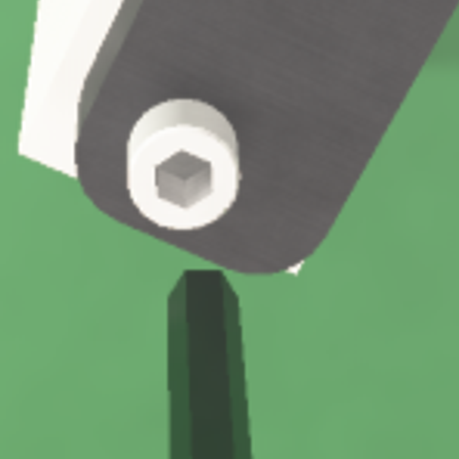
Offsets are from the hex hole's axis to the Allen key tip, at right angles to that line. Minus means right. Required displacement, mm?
1.4 mm
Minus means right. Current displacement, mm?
-1.4 mm
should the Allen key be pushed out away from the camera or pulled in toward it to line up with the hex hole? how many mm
pushed out away from the camera, 1.8 mm
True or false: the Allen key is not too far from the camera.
True
